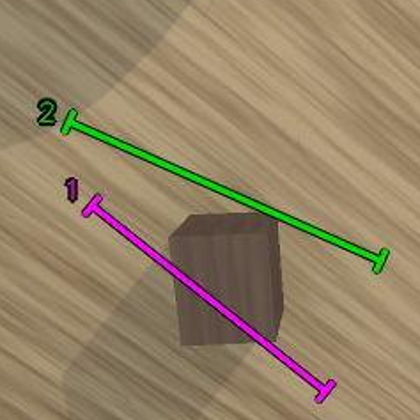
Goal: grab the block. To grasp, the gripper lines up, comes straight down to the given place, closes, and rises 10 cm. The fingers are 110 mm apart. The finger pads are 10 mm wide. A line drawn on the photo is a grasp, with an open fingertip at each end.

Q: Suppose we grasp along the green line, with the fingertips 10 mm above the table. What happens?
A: It slips out as the fingers close.
